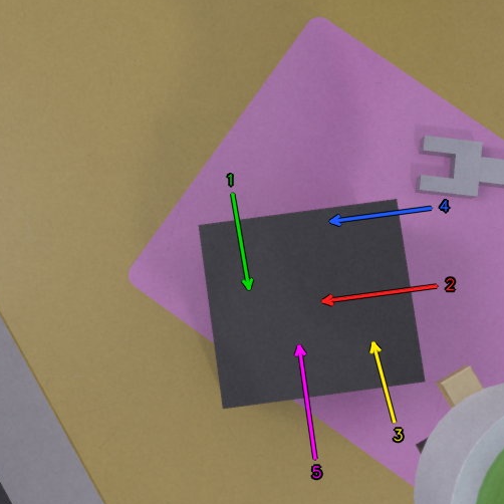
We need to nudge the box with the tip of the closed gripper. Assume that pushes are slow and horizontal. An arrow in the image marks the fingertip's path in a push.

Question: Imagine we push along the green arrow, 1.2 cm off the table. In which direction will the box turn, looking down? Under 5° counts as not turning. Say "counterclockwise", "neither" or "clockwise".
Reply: counterclockwise
